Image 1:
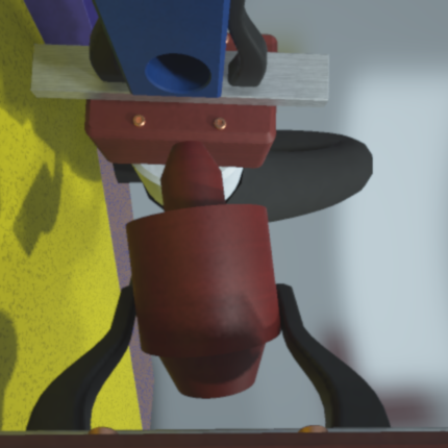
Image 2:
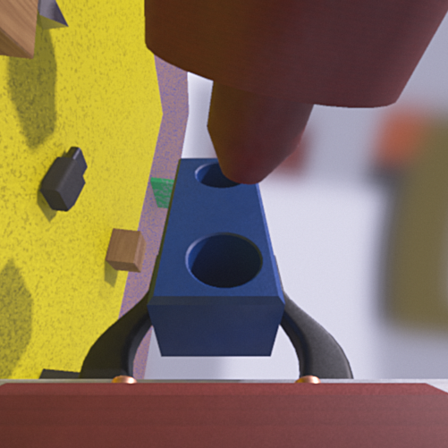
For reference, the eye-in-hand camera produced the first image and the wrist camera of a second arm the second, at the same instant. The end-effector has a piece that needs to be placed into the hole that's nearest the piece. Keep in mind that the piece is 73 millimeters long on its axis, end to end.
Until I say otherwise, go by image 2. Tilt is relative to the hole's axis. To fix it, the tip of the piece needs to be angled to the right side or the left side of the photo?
It needs to be angled to the right side.

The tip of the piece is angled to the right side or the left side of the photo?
It is angled to the left side.

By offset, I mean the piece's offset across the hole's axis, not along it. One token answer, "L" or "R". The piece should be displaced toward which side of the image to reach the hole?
L

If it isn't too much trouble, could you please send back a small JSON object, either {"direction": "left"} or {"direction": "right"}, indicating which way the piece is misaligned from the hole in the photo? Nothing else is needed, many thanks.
{"direction": "right"}

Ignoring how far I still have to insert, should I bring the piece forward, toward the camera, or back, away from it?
I should bring it forward.

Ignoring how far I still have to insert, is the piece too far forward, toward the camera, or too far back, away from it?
It's too far back.
